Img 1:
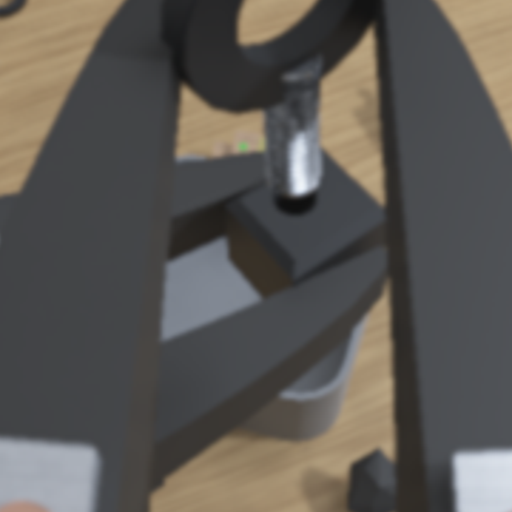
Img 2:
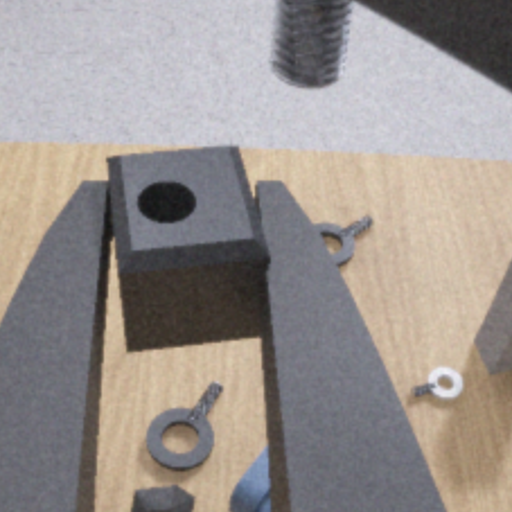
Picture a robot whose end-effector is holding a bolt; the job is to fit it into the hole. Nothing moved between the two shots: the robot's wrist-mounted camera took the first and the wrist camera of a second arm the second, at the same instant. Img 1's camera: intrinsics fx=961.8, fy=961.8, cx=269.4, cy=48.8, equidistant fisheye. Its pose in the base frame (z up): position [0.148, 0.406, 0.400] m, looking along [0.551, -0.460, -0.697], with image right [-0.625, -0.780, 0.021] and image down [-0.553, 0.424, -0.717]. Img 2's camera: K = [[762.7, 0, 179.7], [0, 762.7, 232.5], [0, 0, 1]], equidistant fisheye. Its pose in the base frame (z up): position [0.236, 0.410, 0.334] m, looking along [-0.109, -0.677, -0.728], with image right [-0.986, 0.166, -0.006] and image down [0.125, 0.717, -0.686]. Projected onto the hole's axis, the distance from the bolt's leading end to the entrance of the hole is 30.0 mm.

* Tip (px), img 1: (292, 175)
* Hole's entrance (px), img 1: (294, 197)
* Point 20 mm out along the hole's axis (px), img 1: (298, 126)
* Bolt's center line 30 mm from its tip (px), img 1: (289, 26)
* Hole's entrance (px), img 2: (166, 201)
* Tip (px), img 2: (306, 67)
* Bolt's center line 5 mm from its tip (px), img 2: (311, 27)
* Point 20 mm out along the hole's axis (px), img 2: (165, 85)
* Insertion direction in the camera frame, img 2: [0.00, 0.67, 0.74]
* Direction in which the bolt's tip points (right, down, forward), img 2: [0.02, 0.64, 0.76]
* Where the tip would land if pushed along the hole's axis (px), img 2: (278, 256)
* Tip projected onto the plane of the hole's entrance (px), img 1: (288, 281)
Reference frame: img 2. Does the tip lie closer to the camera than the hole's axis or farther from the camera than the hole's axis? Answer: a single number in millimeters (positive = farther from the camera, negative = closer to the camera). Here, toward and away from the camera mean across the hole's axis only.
-8.5
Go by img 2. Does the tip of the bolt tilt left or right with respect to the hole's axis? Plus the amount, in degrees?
Right, 1 degree
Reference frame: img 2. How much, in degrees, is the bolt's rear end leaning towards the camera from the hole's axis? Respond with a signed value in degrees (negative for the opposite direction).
2
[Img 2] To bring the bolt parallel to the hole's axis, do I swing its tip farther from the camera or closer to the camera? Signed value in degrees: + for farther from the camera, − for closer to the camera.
-2
